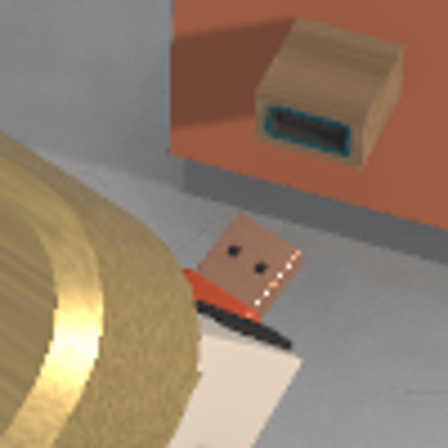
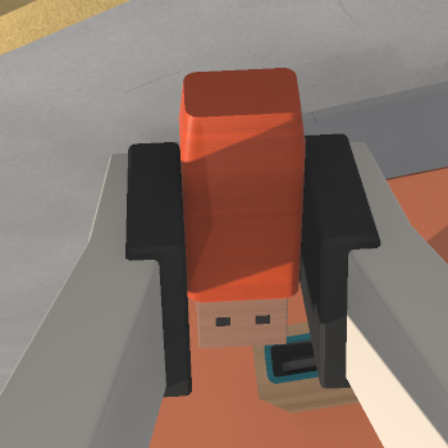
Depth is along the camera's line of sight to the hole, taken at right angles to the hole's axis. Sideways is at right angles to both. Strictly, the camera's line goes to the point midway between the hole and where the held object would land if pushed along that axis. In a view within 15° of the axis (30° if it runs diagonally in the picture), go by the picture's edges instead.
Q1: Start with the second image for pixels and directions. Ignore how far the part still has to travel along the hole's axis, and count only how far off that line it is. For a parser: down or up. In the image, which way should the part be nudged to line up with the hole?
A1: up

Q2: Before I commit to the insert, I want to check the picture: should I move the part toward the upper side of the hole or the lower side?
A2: Move it toward the upper side in the picture.

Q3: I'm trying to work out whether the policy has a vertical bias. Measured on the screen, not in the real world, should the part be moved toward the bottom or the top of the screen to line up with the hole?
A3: Top

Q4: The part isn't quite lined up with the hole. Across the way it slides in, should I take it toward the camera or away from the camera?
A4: toward

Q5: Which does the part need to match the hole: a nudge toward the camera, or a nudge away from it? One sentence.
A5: It needs a nudge toward the camera.

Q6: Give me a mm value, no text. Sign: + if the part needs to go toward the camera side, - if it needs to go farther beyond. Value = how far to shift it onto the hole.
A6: 2.3

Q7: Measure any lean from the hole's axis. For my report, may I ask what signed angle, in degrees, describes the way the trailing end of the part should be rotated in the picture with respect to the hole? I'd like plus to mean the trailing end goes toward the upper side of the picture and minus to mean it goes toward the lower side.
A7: -32.4°

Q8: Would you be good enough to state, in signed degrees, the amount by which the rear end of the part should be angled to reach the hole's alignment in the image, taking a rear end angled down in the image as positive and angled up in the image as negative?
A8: +32.4°
